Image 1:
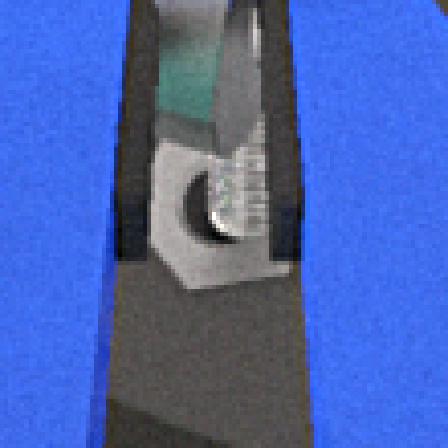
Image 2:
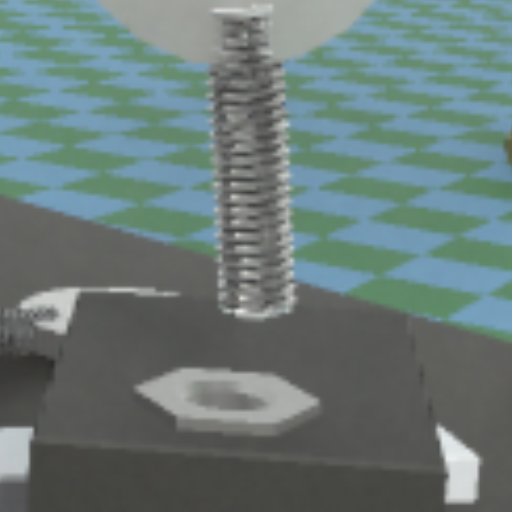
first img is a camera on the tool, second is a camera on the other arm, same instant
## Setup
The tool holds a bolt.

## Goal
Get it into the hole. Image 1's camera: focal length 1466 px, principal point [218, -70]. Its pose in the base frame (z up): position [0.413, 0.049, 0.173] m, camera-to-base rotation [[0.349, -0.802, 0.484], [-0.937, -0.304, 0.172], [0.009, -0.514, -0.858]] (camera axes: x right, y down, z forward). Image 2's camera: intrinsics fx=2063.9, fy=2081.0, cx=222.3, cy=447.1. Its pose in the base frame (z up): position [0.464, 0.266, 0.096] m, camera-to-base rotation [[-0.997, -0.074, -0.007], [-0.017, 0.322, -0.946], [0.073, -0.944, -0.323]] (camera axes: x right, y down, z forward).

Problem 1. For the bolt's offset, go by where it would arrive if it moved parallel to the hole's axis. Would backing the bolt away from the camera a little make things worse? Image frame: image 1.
No

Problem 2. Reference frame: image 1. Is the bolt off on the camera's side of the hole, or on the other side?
the camera's side

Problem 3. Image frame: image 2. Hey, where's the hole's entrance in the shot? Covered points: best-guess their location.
[227, 394]

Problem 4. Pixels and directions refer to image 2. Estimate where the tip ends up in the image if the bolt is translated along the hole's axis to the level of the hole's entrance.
[251, 386]

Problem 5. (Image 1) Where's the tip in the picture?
[250, 204]

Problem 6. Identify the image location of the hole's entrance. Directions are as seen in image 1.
[224, 201]

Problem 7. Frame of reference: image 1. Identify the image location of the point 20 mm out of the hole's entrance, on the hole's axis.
[227, 120]

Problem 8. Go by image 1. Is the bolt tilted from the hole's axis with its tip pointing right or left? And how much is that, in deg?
0.7° right

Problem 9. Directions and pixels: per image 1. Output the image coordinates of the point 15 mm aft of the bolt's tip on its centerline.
[254, 120]

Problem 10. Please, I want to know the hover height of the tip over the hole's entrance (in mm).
8.4

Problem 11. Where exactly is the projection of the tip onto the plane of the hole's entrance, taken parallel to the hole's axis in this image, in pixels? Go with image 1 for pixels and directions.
[248, 234]

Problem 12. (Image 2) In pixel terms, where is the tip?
[257, 307]

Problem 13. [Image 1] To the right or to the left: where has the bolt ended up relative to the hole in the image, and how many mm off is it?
To the right, 2.5 mm

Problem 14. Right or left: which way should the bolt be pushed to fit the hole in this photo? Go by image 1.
It should be pushed to the left.

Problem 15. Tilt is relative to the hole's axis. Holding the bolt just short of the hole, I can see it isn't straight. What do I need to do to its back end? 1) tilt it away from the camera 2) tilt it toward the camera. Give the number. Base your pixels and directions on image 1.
2

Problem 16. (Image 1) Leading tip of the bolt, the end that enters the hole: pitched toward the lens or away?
Toward the lens

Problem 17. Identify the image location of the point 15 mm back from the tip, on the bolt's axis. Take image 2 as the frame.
[250, 162]

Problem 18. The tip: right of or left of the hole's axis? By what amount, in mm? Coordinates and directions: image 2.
2.4 mm right

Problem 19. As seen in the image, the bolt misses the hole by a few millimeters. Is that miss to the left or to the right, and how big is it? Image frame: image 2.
To the right, 2.4 mm
